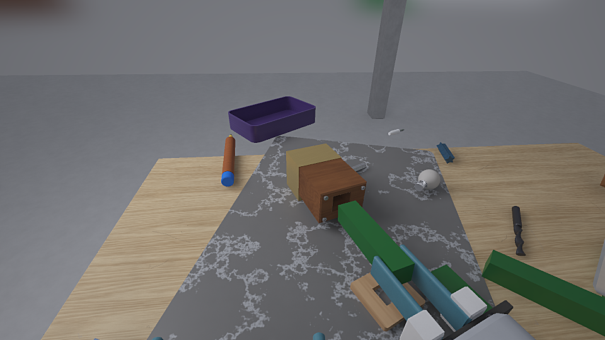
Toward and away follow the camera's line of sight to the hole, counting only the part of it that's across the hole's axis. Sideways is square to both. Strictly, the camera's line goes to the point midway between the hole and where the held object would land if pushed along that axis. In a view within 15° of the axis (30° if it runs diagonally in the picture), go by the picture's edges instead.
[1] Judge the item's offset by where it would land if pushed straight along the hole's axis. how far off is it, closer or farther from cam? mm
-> closer, 3.7 mm
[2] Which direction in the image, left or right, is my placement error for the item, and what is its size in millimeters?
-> Left, 1.7 mm
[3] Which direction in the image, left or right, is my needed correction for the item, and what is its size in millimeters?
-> Right, 1.7 mm
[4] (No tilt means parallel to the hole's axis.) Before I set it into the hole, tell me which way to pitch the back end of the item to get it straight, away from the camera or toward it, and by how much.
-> Away from the camera by 6°
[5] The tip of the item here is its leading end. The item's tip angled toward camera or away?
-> away
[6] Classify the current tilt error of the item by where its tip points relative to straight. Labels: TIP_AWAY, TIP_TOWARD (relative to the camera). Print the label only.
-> TIP_AWAY
